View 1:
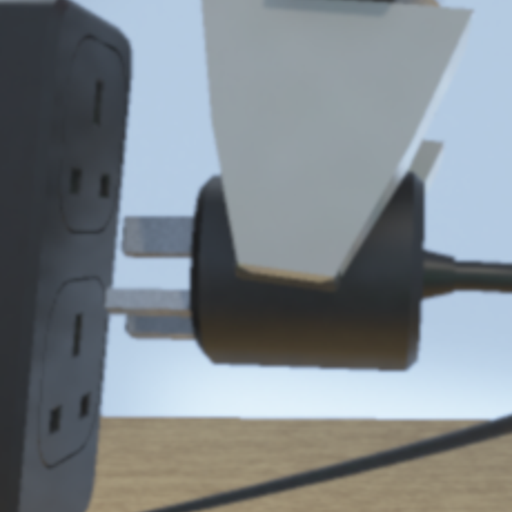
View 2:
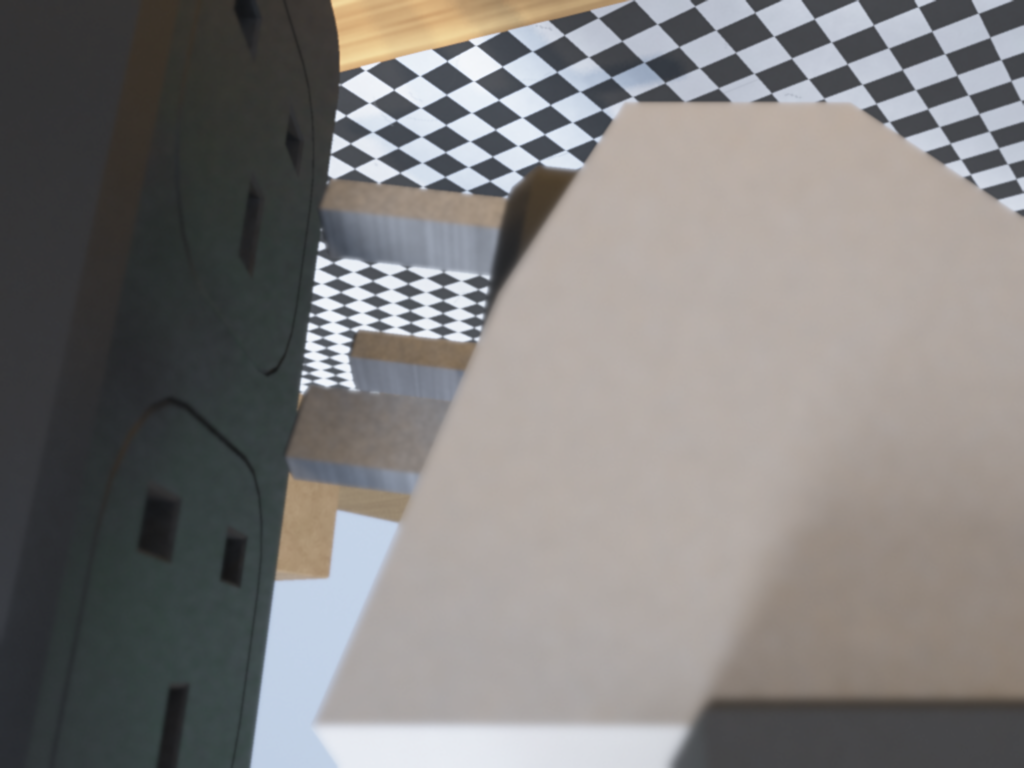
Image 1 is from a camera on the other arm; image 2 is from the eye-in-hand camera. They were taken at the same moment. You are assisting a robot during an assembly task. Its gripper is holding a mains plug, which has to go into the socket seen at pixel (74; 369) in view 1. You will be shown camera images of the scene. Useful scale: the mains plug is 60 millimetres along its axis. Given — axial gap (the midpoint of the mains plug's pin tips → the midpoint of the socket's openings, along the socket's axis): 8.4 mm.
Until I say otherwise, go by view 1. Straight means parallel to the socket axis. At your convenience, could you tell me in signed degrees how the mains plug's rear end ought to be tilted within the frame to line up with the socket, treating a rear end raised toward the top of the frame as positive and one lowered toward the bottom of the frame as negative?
-5°

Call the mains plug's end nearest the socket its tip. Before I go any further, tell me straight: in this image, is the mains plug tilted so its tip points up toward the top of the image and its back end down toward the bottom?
No

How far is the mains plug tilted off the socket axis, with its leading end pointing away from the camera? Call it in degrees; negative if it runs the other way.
-2

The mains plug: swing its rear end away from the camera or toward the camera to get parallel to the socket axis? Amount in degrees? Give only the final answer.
2° toward

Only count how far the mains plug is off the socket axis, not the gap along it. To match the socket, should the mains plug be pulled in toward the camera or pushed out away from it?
Pushed out

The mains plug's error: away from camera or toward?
Toward the camera.

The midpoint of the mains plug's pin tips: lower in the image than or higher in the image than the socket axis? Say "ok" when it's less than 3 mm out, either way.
higher

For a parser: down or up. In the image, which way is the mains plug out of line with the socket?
up

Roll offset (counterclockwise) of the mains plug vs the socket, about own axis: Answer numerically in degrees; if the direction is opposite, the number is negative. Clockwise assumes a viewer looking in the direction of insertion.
-18
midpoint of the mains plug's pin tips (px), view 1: [121, 270]
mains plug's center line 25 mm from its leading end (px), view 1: [241, 272]
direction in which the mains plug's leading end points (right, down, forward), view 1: [-0.95, -0.03, 0.32]
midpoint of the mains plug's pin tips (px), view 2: [317, 367]
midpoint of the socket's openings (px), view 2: [262, 161]
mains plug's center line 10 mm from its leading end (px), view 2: [417, 379]
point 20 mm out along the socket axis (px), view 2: [452, 173]
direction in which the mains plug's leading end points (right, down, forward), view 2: [-0.99, -0.12, 0.05]
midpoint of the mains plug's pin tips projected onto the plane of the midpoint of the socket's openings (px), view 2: [232, 362]
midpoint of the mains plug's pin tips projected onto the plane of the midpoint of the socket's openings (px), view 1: [83, 267]
